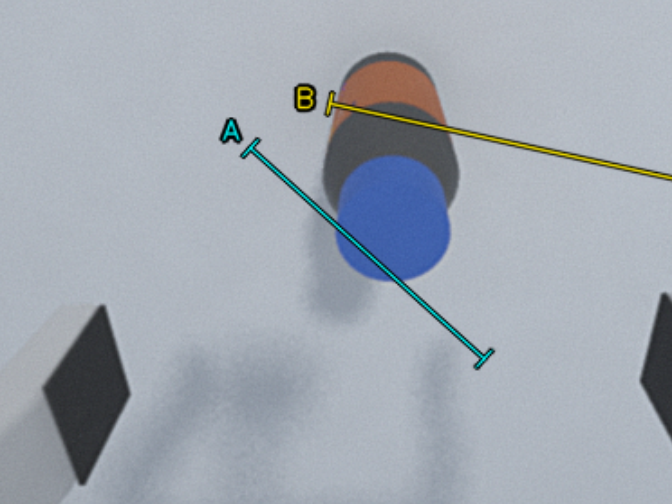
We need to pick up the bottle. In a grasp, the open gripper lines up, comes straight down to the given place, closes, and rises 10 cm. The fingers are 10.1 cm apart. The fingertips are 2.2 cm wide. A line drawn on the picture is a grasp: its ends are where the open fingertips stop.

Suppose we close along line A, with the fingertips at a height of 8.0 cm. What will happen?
It slips out as the fingers close.
